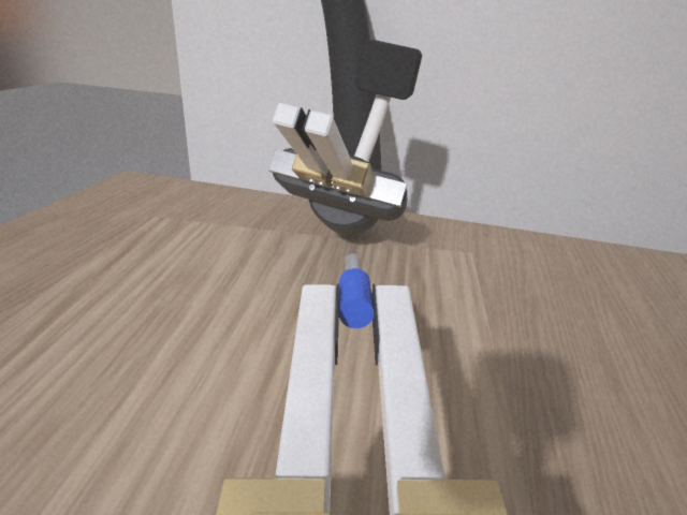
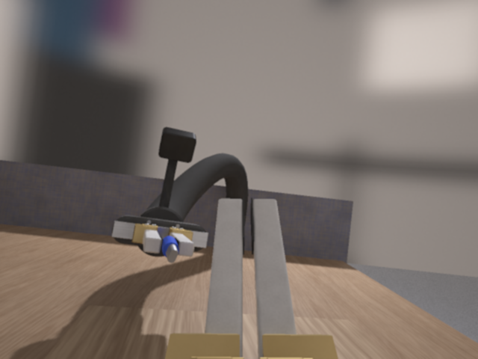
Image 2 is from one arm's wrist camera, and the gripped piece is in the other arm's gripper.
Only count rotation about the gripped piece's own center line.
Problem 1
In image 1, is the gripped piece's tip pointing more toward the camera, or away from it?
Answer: Away
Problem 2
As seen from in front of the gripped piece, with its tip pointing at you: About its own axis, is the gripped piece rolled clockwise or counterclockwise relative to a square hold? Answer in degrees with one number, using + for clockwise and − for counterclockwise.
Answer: 15.5
